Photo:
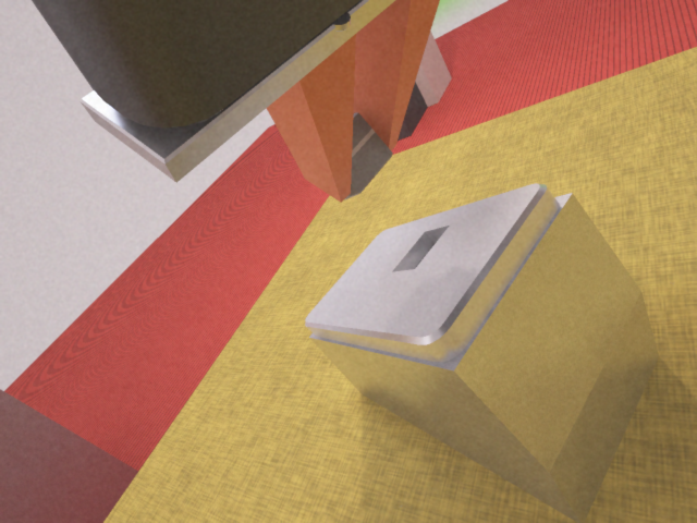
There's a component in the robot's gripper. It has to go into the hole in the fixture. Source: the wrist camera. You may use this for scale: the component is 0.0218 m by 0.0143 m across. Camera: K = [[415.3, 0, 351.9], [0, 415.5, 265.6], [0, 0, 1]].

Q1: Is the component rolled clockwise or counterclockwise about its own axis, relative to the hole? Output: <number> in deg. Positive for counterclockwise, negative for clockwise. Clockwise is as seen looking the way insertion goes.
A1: -1

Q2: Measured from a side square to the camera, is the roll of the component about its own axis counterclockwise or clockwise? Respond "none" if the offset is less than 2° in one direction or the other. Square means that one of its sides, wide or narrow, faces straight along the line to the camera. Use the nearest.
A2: Counterclockwise

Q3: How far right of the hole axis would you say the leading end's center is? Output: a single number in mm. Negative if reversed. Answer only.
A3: +2.6

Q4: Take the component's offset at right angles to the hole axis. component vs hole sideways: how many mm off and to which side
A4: 2.6 mm, right

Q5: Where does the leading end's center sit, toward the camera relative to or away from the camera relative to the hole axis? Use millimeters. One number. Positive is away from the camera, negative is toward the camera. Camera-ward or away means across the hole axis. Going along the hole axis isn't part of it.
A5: -0.2

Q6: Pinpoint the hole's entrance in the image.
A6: (420, 249)

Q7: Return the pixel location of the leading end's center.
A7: (368, 178)

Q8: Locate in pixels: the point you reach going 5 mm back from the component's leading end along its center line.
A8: (359, 168)

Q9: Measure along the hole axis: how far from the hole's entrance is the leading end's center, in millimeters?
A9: 35.1 mm

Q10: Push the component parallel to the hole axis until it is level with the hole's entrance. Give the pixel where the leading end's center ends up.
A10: (425, 245)

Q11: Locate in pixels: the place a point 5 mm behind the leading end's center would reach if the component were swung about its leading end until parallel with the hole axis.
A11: (359, 168)
